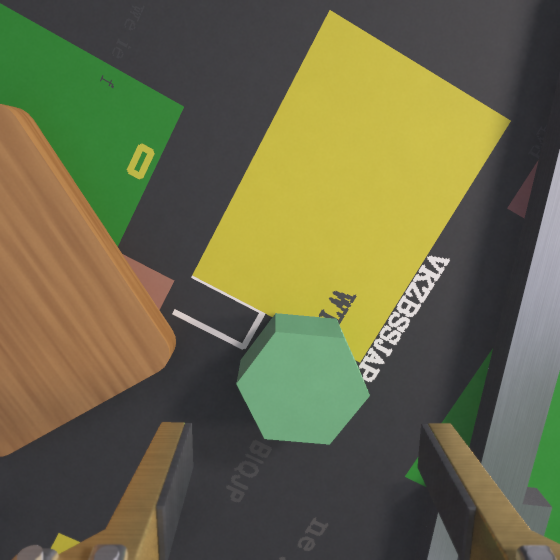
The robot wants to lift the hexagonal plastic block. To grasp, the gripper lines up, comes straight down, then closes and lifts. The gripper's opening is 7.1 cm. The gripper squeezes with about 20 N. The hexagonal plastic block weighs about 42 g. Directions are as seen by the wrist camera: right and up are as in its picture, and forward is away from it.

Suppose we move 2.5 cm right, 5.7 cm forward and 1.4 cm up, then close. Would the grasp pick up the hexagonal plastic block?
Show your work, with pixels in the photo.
Open fingertips: [274, 368] and [439, 369]
Their height above the table: 1.0 cm
Way in: a finger hits the hexagonal plastic block at [273, 365].
Answer: No

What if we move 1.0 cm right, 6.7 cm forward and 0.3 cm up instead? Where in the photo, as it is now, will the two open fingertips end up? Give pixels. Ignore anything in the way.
[242, 388] and [399, 389]

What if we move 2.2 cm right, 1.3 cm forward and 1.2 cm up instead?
[264, 396] and [472, 397]

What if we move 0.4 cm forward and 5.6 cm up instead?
[195, 267] and [415, 269]

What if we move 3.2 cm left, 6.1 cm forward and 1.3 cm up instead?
[144, 368] and [306, 368]

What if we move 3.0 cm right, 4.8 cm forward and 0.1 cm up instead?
[286, 403] and [458, 404]

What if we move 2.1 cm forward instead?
[203, 424] and [401, 425]
